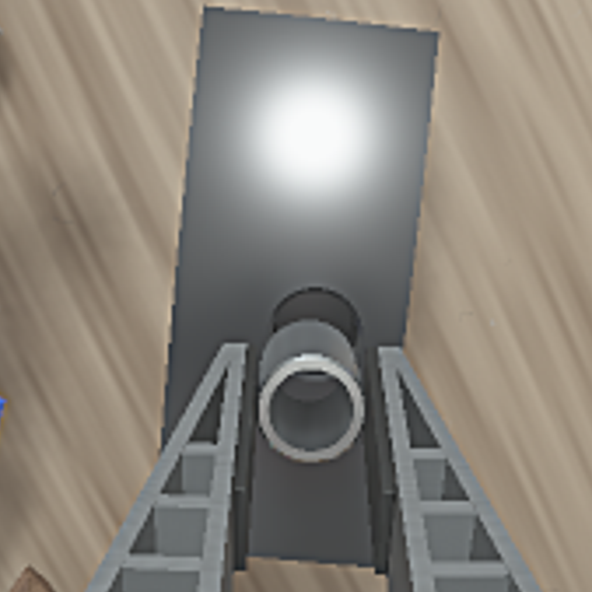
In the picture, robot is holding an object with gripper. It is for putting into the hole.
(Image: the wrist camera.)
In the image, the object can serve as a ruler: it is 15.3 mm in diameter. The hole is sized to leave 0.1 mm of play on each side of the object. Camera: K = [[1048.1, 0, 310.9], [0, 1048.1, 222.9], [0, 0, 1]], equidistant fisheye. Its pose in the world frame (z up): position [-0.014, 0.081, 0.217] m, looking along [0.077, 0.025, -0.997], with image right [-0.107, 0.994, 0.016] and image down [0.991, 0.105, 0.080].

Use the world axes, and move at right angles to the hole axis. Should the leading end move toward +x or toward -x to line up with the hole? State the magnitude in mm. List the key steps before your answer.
Move to the right ≈ 1.5 mm, along [-0.11, 0.99, 0.00]
Move toward the bottom of the picture ≈ -1.4 mm, along [0.99, 0.11, 0.00]
x: 1.5 × -0.11 + -1.4 × 0.99 = -1.6 mm
Final answer: 1.6 mm -x

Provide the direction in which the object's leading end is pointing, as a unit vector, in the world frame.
[0.00, 0.00, -1.00]

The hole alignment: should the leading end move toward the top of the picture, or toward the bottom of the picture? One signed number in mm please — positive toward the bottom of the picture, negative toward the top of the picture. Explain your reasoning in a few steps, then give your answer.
Leading end at x=308, y=366, hole at x=315, y=334
Gap along the axis ≈ 20.8 mm
Pushed straight in, it lands at x=306, y=341
Its miss has a component of 7.4 px toward the bottom of the picture
Scale that way ≈ 5.39 px/mm
Offset = 7.4 / 5.39 = 1.4 mm
Final answer: -1.4

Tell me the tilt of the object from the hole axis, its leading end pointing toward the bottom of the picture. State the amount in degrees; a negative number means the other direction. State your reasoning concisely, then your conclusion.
Leading end at x=308, y=366
20 mm back along its center line: x=310, y=396
If it were straight, that would be at x=310, y=396
The difference has a component of 0.0 px toward the bottom of the picture
At about 6.72 px/mm, that's 0.0 / 6.72 = 0.0 mm
Its tail end leans asin(0.0 / 20) = 0° that way
Final answer: 0

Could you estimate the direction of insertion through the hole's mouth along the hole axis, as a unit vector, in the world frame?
[0.00, 0.00, -1.00]
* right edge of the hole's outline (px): x=357, y=334
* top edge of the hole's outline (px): x=315, y=292
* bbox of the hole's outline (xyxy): [272, 292, 357, 375]
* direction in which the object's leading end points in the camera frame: [-0.02, -0.08, 1.00]
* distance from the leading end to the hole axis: 2.0 mm
